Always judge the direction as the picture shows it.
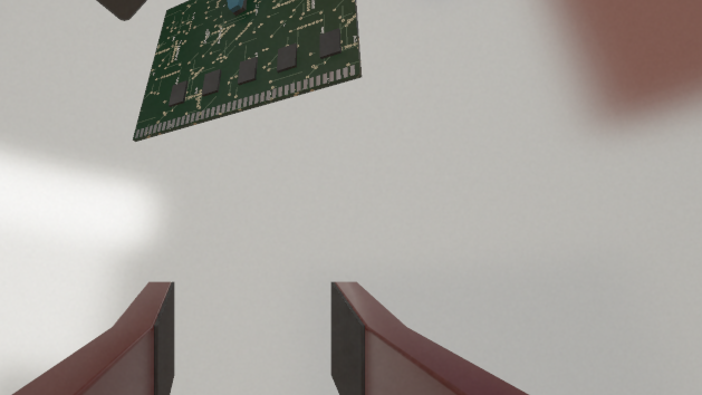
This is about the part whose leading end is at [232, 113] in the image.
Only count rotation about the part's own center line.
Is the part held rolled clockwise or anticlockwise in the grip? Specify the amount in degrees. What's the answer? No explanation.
Clockwise, 8 degrees
